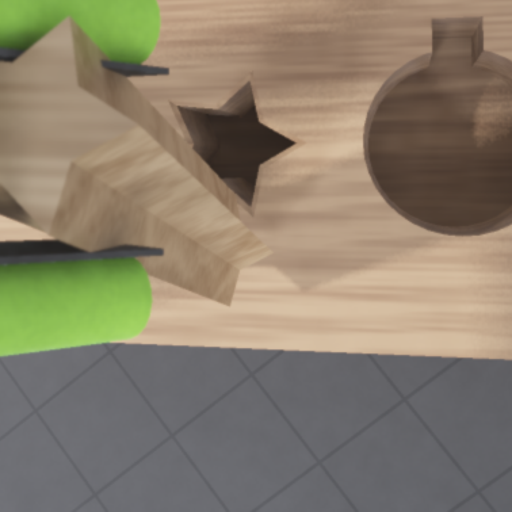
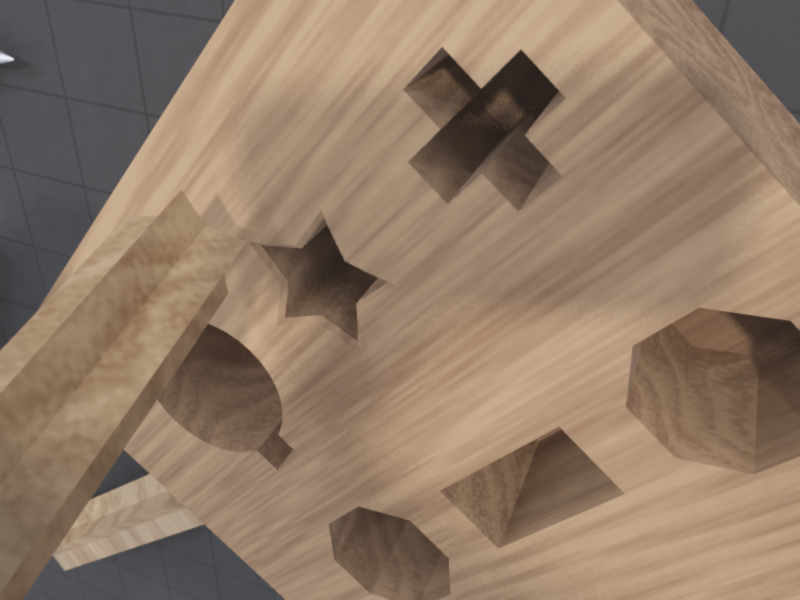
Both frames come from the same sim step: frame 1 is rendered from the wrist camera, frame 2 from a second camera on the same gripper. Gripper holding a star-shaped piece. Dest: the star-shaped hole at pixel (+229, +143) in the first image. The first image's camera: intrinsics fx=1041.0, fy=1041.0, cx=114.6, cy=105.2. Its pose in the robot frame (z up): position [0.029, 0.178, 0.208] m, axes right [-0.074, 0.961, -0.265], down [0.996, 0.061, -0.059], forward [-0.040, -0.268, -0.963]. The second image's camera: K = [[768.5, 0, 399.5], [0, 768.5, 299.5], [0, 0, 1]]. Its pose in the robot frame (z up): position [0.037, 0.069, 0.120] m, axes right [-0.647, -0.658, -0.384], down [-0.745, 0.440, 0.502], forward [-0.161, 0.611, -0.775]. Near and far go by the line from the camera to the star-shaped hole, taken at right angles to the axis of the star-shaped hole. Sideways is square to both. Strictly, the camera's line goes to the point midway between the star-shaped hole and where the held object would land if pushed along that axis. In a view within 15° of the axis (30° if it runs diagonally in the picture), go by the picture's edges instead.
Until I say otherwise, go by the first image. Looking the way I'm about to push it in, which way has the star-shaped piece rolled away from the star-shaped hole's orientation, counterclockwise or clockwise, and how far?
Clockwise, 2°.

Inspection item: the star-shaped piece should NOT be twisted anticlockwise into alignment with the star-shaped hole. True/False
False

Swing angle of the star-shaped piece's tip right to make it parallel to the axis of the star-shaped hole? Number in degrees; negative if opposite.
0

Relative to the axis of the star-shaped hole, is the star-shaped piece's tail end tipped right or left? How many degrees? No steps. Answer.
0°

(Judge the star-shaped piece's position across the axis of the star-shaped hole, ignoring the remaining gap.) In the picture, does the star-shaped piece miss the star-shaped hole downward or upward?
It misses downward in the picture.

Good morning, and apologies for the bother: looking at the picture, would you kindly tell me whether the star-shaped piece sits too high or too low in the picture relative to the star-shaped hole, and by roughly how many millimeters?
Too low, by 17.0 mm

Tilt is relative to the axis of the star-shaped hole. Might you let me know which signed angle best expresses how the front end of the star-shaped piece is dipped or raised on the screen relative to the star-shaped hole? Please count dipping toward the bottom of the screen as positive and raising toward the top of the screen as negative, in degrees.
+11°

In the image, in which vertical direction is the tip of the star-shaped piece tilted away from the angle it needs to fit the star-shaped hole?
Down
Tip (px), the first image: (215, 249)
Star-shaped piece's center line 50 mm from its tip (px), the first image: (141, 200)
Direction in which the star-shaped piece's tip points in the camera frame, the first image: [0.26, 0.24, 0.94]
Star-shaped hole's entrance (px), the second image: (319, 285)
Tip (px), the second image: (188, 244)
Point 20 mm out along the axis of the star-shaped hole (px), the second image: (250, 357)
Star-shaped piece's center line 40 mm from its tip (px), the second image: (8, 471)
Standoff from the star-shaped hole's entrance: 13.4 mm
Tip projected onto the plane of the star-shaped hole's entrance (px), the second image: (241, 205)
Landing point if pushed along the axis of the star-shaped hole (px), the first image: (228, 243)
